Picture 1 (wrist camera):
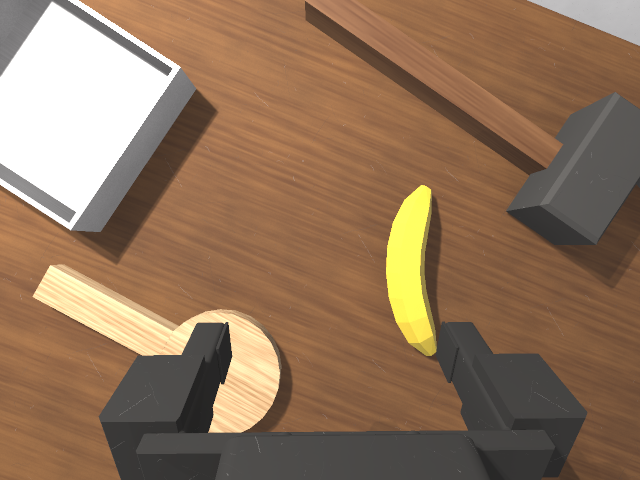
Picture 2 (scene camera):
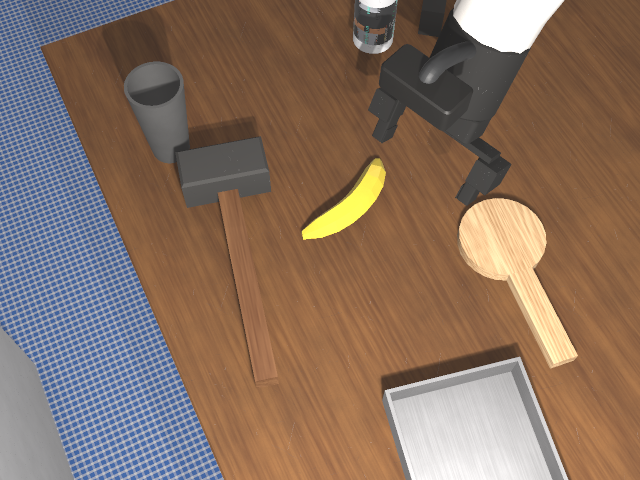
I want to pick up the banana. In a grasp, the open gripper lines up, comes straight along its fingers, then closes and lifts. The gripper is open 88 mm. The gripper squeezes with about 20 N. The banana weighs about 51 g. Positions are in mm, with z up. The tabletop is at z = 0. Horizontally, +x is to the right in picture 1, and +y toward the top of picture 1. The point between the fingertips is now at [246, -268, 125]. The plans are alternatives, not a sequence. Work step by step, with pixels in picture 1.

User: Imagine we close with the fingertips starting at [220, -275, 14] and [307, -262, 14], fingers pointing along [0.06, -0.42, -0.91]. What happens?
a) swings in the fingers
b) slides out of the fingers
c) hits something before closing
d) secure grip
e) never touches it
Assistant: Open fingertips: [290, 308] and [407, 289]
Their height above the table: 14 mm
Way in: a finger hits the banana at [409, 271].
Answer: c

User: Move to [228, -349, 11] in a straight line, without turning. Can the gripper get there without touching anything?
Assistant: Path of the gripper's tip: [335, 338] to [300, 407]
Height above the table: 125 mm to 11 mm
After 134 mm, a finger hits the paddle at [240, 414].
Answer: No.
